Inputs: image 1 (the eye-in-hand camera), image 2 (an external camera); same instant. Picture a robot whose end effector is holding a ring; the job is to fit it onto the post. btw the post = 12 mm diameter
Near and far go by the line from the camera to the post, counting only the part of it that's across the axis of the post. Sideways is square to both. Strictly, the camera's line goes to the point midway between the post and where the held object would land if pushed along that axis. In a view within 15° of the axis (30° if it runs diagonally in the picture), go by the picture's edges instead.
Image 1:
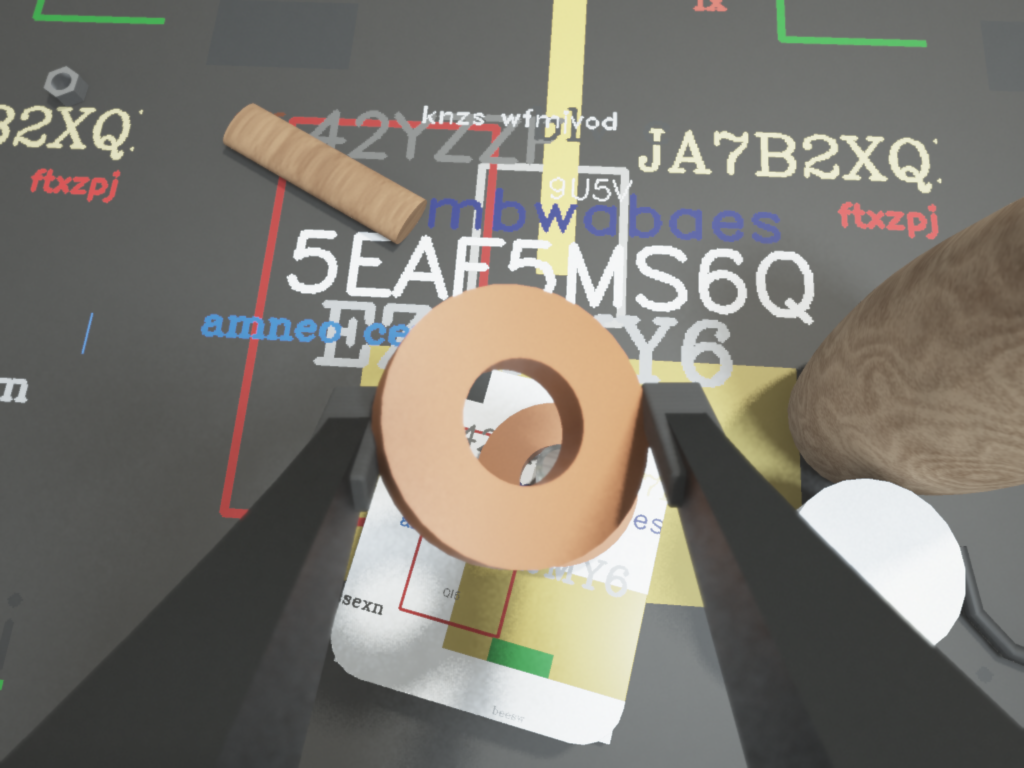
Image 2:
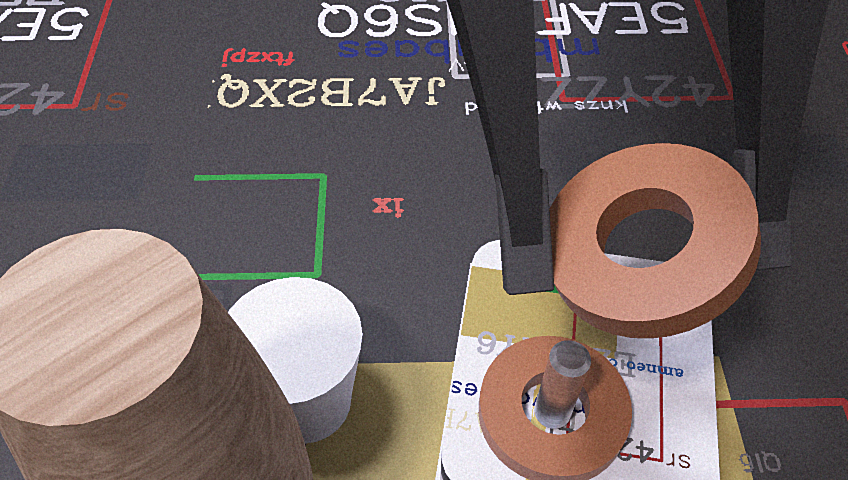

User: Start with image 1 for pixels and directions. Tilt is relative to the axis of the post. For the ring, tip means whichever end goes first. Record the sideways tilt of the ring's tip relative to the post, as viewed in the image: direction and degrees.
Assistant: Left, 24°
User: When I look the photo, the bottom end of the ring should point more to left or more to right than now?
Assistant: right
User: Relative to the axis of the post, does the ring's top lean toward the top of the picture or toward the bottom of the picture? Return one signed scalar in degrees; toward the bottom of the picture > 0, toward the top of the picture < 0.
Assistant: +1
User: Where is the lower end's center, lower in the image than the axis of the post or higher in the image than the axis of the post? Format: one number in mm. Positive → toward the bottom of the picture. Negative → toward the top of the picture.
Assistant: +0.8
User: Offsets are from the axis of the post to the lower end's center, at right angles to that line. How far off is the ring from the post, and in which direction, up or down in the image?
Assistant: 0.8 mm down
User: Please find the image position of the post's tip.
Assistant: (559, 466)
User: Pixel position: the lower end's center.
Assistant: (506, 429)
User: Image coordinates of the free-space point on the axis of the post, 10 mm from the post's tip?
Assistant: (561, 460)
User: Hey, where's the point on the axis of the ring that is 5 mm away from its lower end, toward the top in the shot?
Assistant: (517, 424)
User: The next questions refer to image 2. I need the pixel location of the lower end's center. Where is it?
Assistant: (650, 247)
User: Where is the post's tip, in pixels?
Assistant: (571, 355)
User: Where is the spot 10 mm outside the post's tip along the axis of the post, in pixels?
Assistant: (576, 338)
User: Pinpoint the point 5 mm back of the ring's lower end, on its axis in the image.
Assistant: (646, 235)
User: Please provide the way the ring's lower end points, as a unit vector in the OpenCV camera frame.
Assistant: [0.40, 0.53, 0.75]
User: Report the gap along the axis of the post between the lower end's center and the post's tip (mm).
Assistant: 50.8 mm
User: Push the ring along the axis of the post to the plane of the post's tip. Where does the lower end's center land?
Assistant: (608, 350)
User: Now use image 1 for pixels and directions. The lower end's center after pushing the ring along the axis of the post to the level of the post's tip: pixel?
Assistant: (515, 469)
